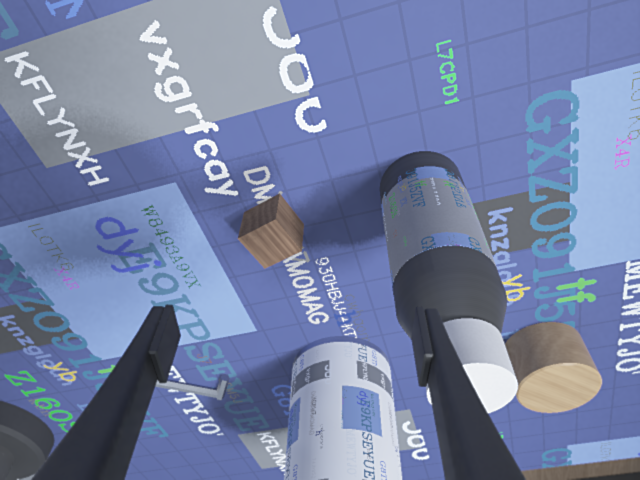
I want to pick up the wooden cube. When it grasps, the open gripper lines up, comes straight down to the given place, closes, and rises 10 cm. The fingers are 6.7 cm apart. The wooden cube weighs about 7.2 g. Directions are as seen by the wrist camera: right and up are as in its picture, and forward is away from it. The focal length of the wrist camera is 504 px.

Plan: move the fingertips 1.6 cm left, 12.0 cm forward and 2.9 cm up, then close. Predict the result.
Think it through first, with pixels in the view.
Open fingertips: (211, 228) and (339, 229)
Their height above the table: 0.7 cm
Way in: clear.
The fingers overlap it by 1.6 cm from their tips.
Width at the pads: 3.0 cm
Once gripped, the pads press on it head-on.
Weight: about 7.2 g
Center of mass: (272, 231), 0.2 cm horizontally from the middle of where it's gripped
The pads can hold that.
Answer: It's held firmly, and lifts cleanly.

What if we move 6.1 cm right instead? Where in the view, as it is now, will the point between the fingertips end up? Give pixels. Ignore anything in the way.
(510, 320)

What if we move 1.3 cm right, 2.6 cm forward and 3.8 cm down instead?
(337, 420)

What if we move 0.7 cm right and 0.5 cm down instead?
(318, 337)

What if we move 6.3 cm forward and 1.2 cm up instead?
(302, 267)

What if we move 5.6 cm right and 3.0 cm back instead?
(534, 342)

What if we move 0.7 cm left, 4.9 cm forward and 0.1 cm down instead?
(281, 302)

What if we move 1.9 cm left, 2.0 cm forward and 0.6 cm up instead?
(238, 293)

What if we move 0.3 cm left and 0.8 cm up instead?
(284, 291)
